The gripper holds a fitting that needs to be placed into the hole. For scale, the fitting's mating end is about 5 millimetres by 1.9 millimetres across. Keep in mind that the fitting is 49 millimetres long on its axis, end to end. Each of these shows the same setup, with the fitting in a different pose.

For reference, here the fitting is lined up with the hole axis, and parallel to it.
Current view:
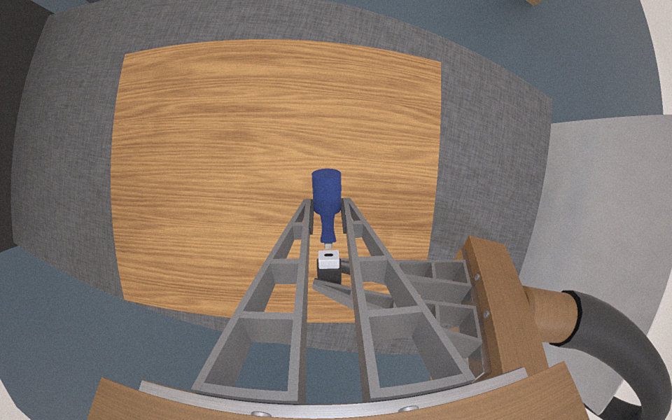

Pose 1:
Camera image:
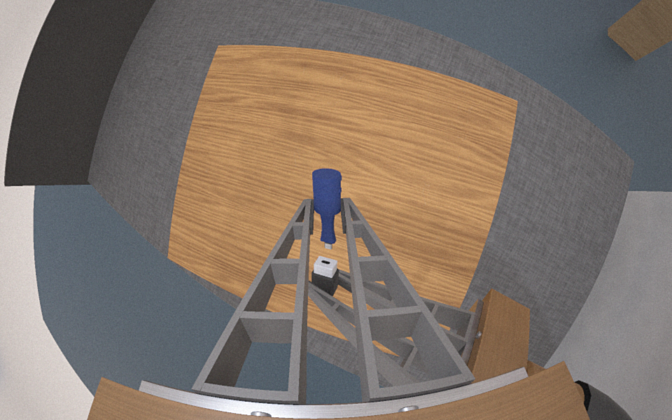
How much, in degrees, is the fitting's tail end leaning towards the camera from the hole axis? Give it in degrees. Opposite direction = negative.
4

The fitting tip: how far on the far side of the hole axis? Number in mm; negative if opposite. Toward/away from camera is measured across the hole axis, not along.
0.9

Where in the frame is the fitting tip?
x=328, y=247

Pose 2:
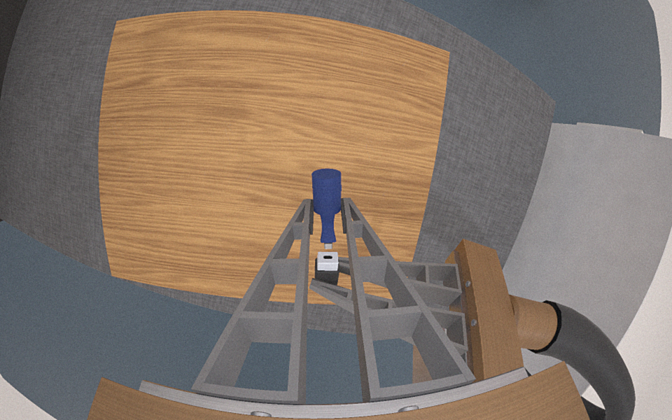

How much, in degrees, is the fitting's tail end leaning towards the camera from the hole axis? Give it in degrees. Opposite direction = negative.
-7

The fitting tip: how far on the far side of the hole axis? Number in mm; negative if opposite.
1.8

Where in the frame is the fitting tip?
x=328, y=247

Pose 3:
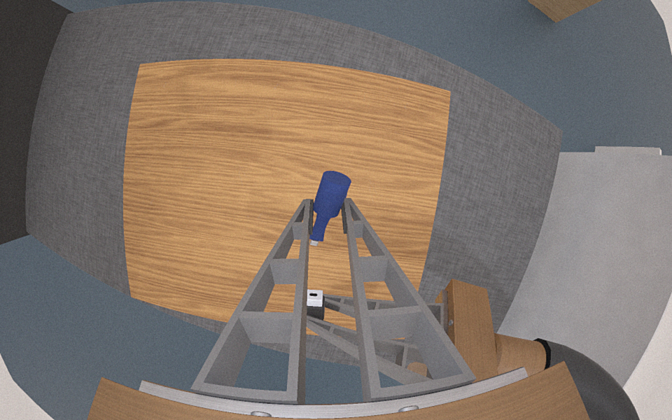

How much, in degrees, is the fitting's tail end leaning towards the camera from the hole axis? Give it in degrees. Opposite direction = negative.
6

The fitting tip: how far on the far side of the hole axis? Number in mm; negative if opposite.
6.2

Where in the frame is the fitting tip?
x=313, y=244

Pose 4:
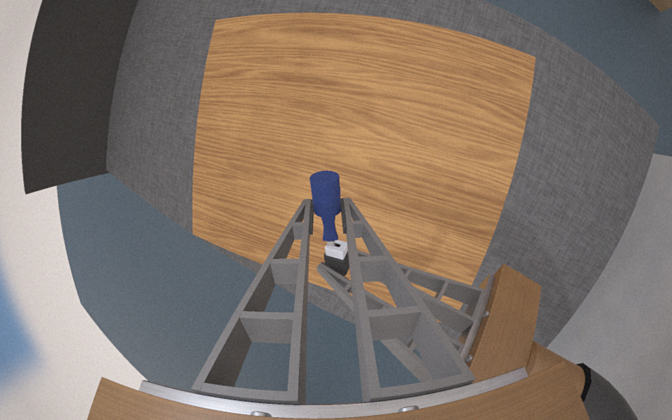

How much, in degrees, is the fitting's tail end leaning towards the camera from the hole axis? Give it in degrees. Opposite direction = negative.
0

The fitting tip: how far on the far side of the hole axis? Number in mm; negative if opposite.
-5.0

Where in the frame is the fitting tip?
x=331, y=244

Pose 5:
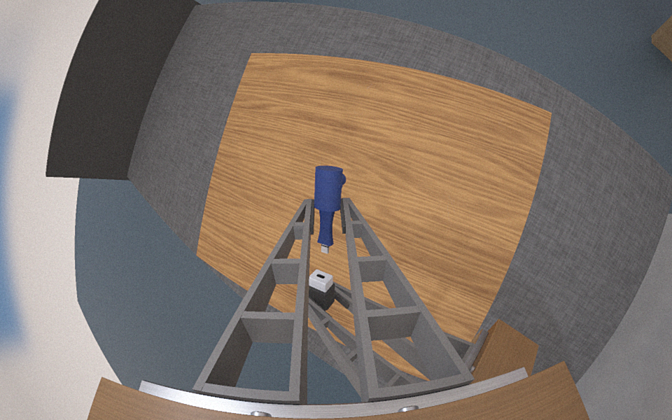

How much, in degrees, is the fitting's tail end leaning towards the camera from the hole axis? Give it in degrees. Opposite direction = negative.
-7

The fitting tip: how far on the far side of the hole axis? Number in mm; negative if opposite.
-0.2

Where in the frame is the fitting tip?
x=325, y=252
